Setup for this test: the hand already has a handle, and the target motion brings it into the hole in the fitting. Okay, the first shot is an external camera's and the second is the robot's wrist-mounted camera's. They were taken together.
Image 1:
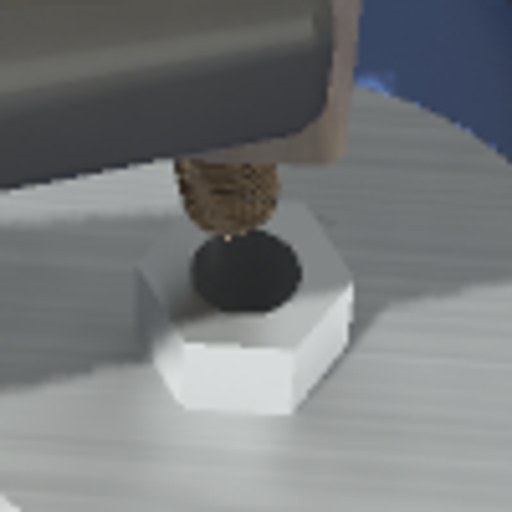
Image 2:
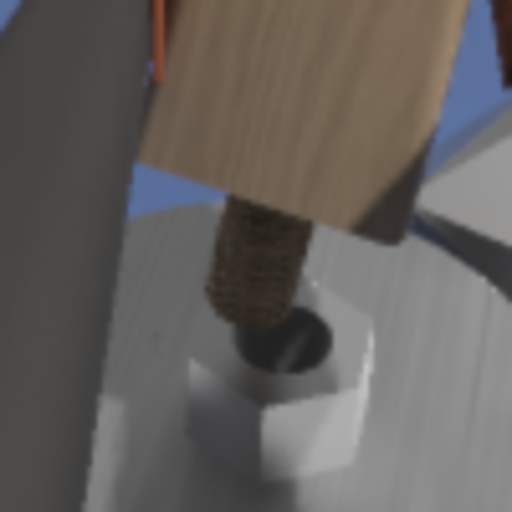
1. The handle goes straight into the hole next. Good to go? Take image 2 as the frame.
No. Swing the handle's tail end 8° left and 9° away from the camera, pivoting on its bottom. Shift the handle 3.3 mm right and 1.1 mm away from the camera. Then slide it straight in.
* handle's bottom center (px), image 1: [231, 196]
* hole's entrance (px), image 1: [245, 271]
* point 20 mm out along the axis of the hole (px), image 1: [257, 103]
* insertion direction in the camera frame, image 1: [0.01, 0.56, 0.83]
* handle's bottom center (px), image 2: [248, 295]
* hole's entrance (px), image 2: [283, 338]
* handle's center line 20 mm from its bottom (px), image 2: [291, 135]
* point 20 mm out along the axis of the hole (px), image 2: [295, 155]
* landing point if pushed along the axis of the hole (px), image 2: [245, 344]
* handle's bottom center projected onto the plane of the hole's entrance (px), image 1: [228, 240]
